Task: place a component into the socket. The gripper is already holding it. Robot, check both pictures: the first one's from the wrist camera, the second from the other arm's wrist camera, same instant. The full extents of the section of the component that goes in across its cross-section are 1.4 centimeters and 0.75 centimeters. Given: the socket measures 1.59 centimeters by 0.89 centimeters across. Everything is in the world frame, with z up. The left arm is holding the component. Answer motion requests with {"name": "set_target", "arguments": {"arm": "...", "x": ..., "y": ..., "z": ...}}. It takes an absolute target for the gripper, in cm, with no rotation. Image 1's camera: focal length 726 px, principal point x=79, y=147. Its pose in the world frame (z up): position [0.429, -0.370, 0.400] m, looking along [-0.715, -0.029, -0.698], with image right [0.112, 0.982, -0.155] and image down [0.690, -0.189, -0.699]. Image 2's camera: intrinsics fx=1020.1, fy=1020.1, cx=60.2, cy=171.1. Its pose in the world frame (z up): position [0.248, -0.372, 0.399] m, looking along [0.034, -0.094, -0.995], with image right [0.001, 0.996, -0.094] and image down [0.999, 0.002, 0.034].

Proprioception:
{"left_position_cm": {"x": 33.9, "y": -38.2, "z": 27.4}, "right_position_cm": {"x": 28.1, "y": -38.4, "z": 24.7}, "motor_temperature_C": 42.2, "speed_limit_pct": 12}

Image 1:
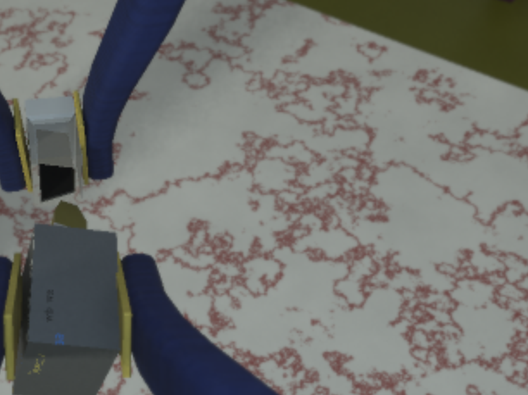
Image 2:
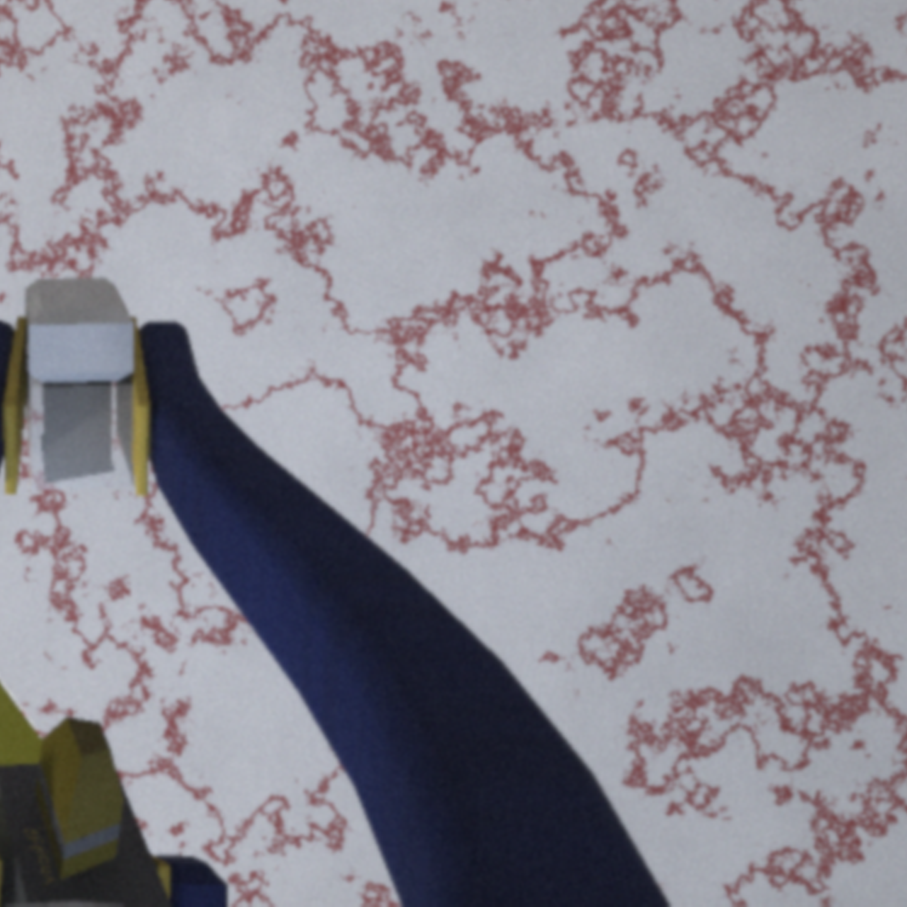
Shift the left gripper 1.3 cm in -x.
{"name": "set_target", "arguments": {"arm": "left", "x": 32.6, "y": -38.2, "z": 27.4}}

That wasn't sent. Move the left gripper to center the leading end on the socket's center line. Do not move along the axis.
{"name": "set_target", "arguments": {"arm": "left", "x": 33.7, "y": -38.5, "z": 25.2}}
